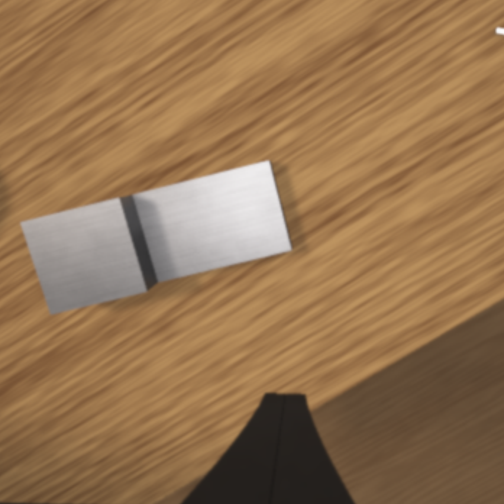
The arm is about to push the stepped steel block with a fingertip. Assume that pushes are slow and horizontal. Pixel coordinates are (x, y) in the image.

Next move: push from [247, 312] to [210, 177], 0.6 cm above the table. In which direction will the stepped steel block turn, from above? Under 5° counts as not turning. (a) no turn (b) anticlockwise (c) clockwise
b
